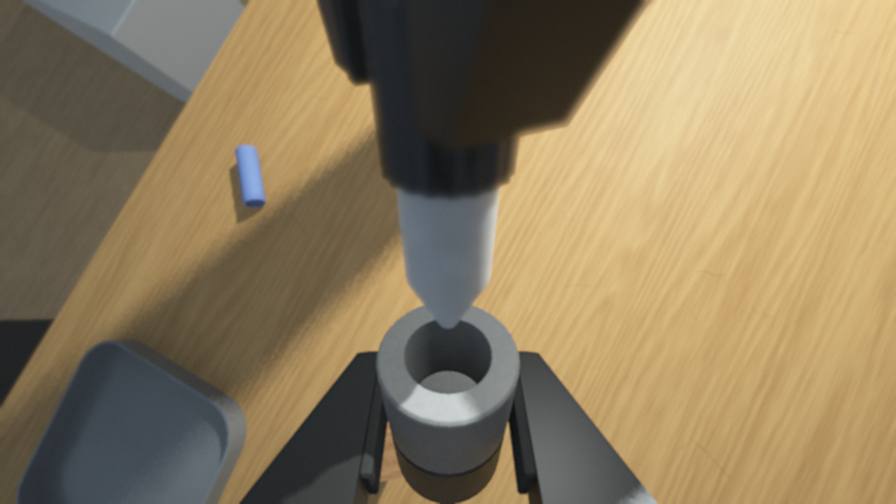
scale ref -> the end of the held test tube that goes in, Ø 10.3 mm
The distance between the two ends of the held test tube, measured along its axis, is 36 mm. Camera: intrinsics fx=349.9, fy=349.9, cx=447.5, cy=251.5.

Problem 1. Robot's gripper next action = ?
It's lined up and straight, so slide it straight in.
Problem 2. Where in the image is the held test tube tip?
(448,320)
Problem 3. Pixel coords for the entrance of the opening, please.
(448,352)
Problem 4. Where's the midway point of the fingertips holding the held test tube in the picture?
(423,99)
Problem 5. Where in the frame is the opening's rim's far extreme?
(448,318)
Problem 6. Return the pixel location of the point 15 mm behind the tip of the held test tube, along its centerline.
(447,233)
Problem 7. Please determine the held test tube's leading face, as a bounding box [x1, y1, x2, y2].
[438, 313, 457, 328]
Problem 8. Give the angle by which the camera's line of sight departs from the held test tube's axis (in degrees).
40
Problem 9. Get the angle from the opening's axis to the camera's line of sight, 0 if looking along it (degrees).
35
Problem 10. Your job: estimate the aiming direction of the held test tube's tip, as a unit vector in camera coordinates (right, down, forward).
[0.00, 0.77, 0.63]
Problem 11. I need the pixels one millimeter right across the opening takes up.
6.6
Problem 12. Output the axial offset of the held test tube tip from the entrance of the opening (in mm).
7.4
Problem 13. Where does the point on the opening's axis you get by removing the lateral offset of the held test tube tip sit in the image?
(448,320)
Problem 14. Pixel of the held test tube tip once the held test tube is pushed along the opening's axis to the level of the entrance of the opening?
(448,352)
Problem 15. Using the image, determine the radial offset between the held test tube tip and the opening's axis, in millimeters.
0.0
